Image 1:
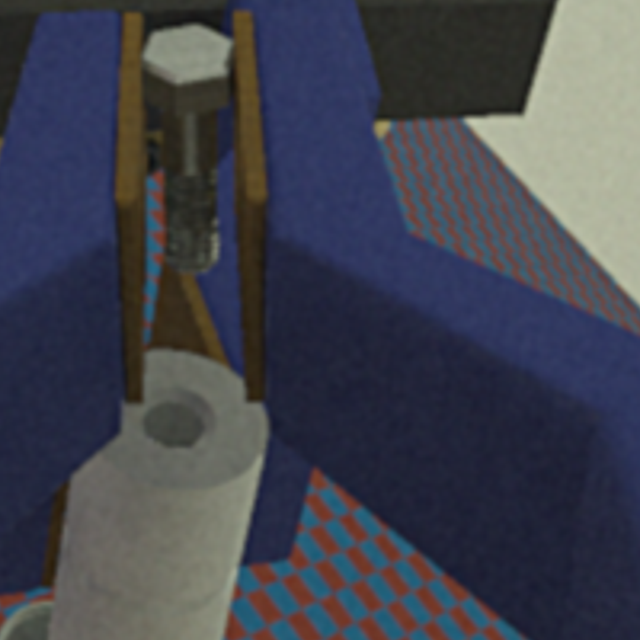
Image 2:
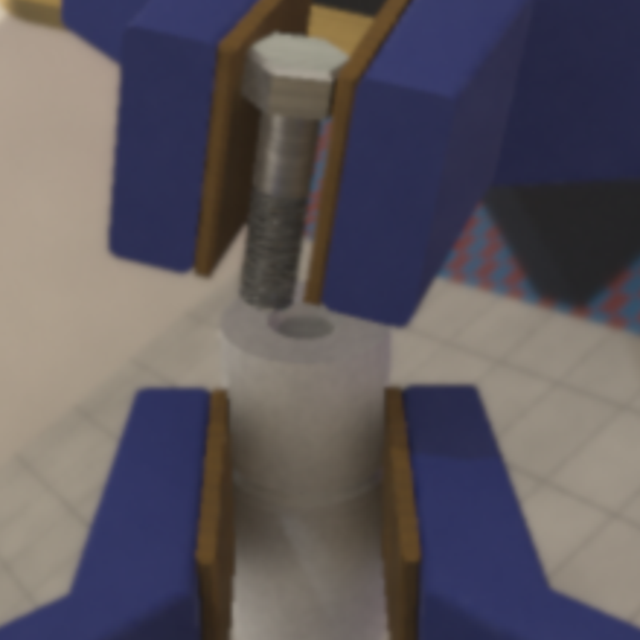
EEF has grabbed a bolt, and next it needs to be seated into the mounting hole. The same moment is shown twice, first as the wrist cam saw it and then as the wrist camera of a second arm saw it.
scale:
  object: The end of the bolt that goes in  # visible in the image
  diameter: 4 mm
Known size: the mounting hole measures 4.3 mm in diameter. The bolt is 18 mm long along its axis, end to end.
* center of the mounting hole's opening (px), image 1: [174, 417]
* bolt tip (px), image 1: [191, 256]
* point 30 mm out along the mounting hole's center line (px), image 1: [241, 57]
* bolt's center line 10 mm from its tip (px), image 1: [189, 144]
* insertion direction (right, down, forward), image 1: [-0.13, 0.86, 0.49]
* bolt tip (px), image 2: [266, 298]
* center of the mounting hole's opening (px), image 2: [305, 319]
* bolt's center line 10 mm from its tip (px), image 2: [285, 166]
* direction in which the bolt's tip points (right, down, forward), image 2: [-0.13, 0.84, 0.53]
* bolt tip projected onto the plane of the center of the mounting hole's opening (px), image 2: [268, 381]
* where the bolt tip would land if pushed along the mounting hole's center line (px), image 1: [179, 325]
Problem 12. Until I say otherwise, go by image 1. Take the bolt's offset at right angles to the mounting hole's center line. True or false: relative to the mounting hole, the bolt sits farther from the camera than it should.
True
